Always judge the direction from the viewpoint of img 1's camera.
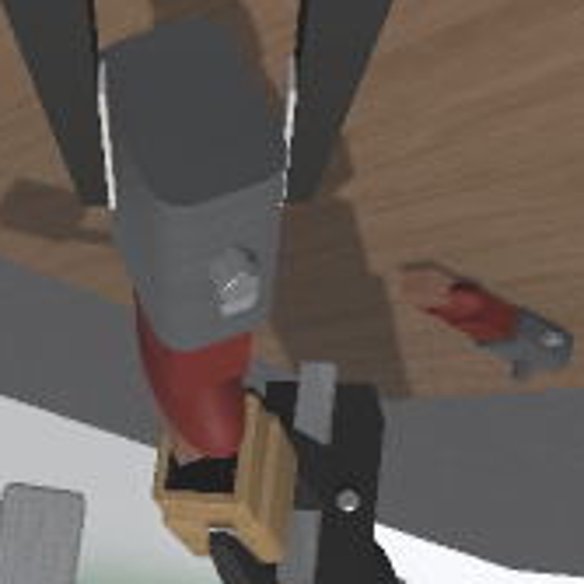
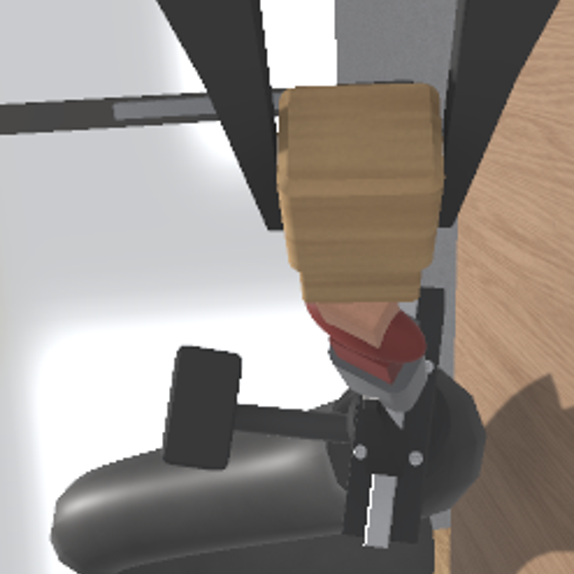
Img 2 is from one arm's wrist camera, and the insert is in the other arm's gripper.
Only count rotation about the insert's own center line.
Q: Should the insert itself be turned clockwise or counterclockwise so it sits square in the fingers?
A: clockwise
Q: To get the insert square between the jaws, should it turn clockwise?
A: yes
